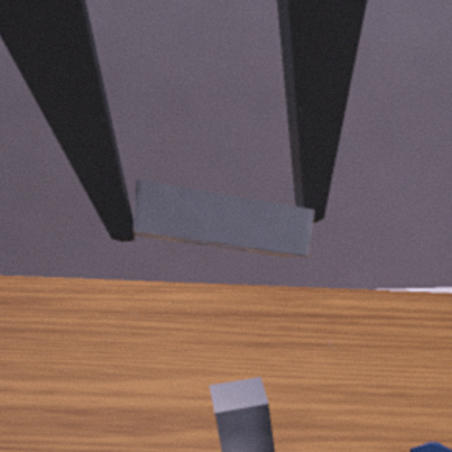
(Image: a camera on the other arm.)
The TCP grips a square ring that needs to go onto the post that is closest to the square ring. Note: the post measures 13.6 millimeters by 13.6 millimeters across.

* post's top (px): (238, 394)
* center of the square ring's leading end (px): (217, 246)
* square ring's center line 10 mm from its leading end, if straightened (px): (211, 204)
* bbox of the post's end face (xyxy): [209, 377, 268, 412]
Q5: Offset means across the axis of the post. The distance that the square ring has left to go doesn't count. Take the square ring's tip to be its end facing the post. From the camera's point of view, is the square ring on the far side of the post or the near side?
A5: The far side
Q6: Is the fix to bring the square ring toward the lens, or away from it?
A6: Toward the lens, 1.6 mm.
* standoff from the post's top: 40.9 mm
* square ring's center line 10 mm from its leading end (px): (221, 202)
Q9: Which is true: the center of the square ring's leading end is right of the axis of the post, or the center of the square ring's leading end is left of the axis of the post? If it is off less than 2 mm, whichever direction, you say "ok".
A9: ok
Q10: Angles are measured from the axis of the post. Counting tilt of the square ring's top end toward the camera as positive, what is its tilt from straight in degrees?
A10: -24°
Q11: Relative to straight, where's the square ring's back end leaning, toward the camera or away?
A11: It's leaning away from the camera.
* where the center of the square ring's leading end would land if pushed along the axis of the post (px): (240, 390)
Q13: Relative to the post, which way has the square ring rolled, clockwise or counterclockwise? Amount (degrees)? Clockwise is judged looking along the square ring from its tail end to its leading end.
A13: 0°
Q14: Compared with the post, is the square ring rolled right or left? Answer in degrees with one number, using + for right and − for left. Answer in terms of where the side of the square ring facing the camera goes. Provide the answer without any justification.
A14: 0
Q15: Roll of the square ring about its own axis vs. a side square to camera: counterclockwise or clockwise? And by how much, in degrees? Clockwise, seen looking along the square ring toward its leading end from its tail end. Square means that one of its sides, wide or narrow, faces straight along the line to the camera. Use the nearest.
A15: counterclockwise, 5°
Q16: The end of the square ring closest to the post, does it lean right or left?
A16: It leans left.
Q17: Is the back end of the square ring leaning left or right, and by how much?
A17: Right, 14°
